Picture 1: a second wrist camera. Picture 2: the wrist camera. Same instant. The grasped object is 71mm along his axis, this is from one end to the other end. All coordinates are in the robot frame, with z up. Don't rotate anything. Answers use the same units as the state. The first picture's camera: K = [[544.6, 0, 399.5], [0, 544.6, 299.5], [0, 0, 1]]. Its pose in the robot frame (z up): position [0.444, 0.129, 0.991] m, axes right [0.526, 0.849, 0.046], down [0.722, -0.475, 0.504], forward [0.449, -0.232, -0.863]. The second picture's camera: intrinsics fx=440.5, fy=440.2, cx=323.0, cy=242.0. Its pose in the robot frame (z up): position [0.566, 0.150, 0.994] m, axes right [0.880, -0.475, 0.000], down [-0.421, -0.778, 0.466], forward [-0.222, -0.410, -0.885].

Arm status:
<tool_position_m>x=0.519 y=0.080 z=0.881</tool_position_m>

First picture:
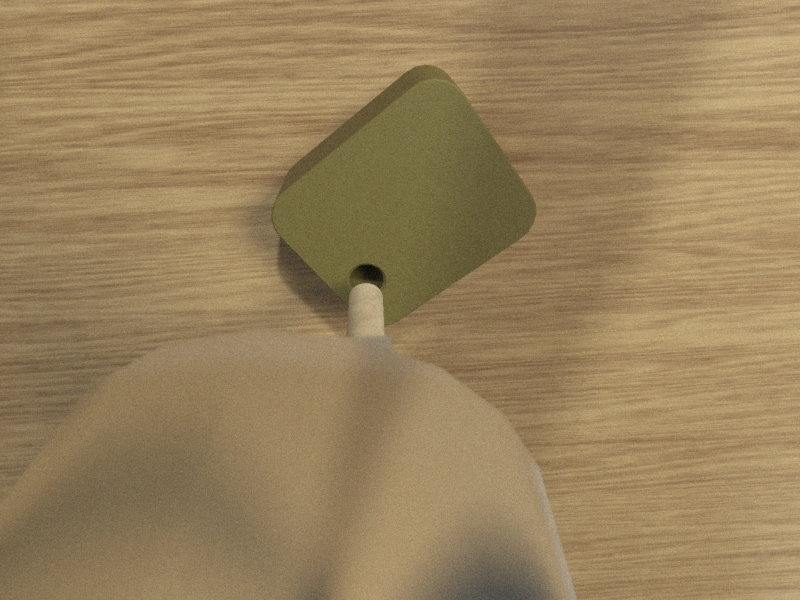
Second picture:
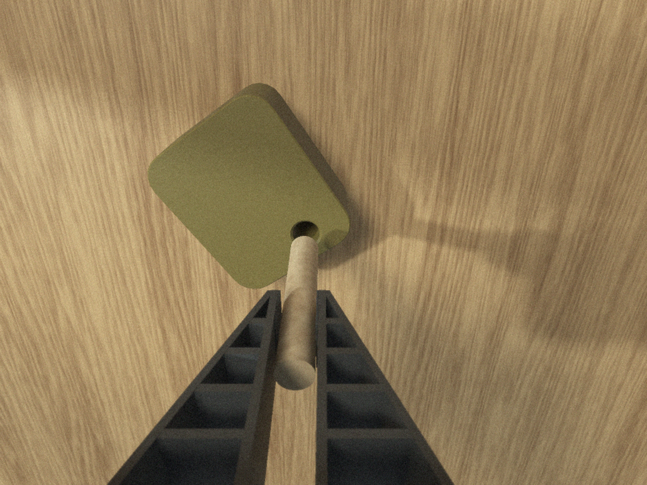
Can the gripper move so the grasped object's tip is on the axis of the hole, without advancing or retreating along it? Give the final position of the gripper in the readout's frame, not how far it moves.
x=0.519 y=0.080 z=0.881

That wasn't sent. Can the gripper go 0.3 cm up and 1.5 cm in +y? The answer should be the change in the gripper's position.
x=0.000 y=0.015 z=0.003
